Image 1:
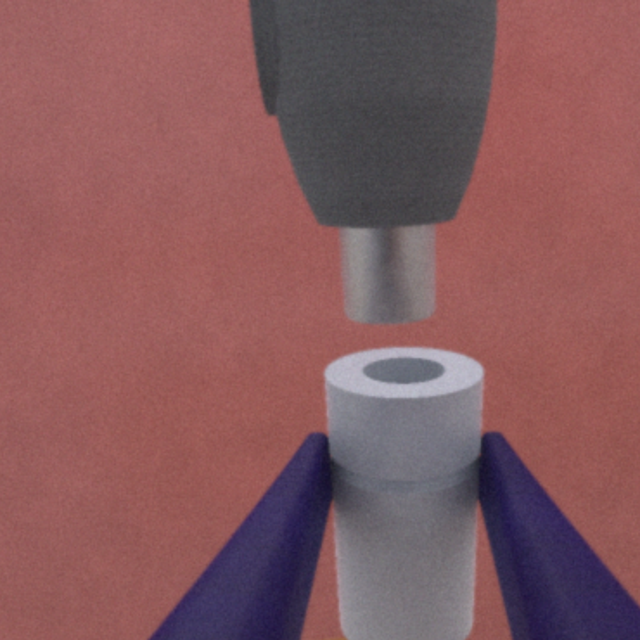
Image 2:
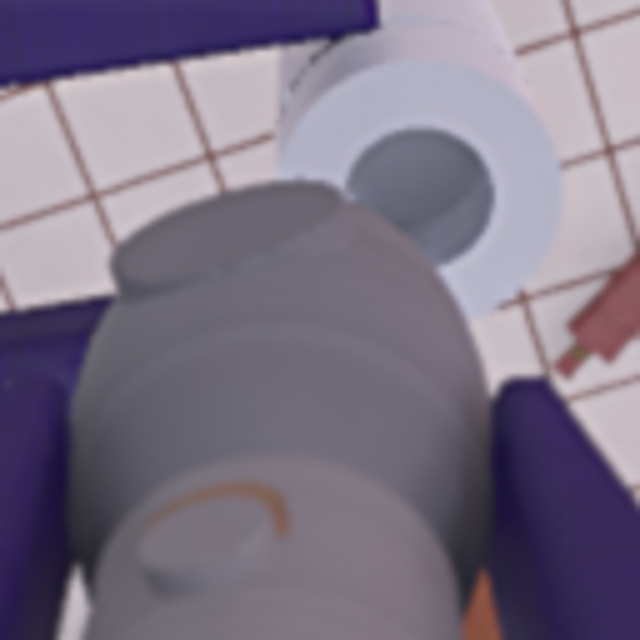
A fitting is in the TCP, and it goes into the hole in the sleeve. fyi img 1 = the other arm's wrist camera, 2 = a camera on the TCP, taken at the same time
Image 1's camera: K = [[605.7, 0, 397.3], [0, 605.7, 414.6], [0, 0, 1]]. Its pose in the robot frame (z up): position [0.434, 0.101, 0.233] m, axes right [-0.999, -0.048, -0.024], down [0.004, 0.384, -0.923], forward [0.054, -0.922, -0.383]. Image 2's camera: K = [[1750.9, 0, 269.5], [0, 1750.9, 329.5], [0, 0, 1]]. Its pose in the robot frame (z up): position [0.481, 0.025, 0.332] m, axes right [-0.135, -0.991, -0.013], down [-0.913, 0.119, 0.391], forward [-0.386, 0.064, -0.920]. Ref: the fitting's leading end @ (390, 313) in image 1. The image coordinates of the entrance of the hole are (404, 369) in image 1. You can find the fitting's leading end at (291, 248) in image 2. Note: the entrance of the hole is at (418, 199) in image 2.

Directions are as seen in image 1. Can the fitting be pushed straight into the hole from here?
Not yet. Move the fitting 1.7 mm to the right and 9.4 mm further from the camera. Then push it straight in.
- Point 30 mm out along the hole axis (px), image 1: (401, 129)
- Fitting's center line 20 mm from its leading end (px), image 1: (382, 124)
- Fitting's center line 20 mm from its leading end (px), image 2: (286, 362)
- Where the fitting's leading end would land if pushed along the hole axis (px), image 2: (291, 200)
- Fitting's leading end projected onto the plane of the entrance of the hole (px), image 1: (391, 393)
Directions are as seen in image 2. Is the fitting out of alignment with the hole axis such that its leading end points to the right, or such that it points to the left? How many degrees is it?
0.8° right
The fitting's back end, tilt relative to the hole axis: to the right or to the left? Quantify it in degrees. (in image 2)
0.8° left
